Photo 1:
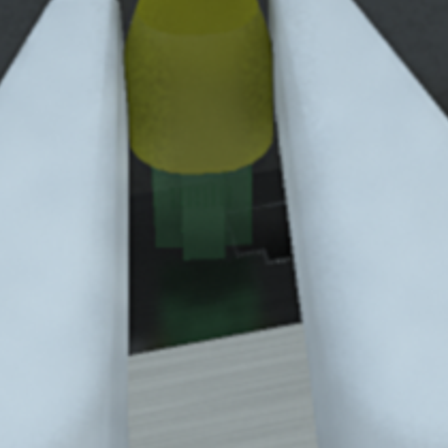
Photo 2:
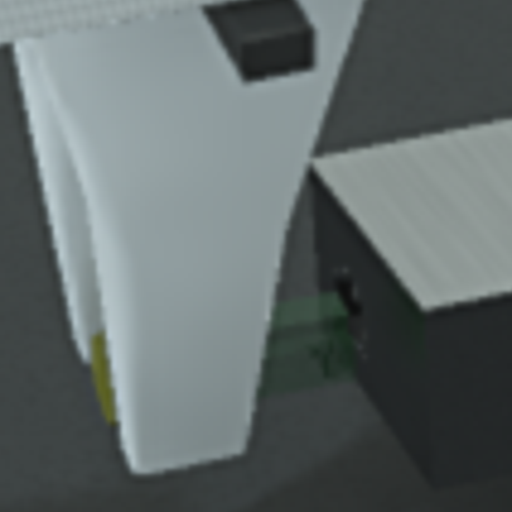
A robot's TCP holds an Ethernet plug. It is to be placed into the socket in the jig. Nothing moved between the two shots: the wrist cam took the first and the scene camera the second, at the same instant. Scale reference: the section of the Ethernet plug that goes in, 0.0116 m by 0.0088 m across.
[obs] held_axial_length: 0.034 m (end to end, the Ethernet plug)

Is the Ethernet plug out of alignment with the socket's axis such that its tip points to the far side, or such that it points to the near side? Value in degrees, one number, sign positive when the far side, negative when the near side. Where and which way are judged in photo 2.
-1
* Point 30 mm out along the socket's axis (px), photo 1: (275, 35)
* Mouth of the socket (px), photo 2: (351, 314)
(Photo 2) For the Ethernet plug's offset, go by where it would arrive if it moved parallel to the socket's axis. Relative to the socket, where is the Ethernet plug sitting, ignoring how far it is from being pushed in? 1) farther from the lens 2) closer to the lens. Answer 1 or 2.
2
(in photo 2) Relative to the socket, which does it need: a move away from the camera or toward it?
away
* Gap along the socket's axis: 4.2 mm
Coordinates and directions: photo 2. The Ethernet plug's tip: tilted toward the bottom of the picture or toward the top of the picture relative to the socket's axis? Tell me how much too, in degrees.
Down, 1 degree
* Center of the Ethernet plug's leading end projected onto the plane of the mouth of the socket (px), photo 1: (204, 252)
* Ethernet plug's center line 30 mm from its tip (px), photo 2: (128, 375)
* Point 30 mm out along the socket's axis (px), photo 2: (142, 357)
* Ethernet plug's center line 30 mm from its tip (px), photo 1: (198, 33)
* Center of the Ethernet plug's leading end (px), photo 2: (343, 336)
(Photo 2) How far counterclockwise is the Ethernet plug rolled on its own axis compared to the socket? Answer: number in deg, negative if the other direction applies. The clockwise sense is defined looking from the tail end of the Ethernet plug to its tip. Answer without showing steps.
-10
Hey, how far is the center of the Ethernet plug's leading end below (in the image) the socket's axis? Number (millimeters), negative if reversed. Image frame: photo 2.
+2.8
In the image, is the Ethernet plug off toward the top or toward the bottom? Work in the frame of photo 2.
Bottom
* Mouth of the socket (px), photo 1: (279, 225)
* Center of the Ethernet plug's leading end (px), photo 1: (202, 228)
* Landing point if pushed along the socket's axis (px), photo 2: (373, 330)
